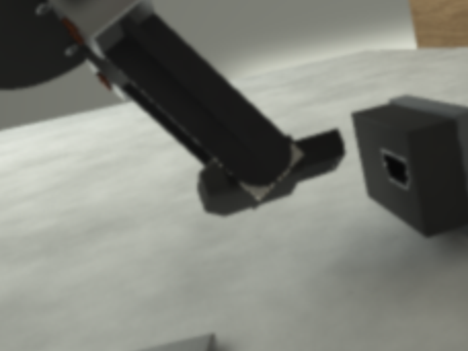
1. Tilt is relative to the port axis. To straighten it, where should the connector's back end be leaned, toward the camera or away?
It should be leaned away from the camera.

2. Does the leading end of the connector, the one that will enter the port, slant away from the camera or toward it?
away

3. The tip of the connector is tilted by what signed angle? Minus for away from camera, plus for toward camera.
-8°

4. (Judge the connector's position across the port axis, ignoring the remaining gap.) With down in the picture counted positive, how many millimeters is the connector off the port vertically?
-11.5 mm

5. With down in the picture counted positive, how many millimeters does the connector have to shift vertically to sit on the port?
11.5 mm

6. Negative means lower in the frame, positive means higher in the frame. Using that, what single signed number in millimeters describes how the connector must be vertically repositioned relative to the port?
-11.5 mm

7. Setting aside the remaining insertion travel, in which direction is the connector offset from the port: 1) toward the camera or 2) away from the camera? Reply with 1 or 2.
2

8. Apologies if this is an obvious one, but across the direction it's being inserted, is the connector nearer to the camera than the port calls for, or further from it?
further

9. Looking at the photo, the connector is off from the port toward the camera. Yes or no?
No

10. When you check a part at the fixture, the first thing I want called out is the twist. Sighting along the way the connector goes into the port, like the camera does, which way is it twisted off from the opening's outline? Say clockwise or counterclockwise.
counterclockwise

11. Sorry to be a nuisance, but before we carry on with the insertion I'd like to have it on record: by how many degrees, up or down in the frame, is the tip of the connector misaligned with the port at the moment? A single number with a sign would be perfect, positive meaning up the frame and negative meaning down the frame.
+2°

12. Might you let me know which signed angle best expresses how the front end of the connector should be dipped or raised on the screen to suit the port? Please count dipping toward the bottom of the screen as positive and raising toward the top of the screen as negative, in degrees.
+2°

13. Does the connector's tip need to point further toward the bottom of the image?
Yes
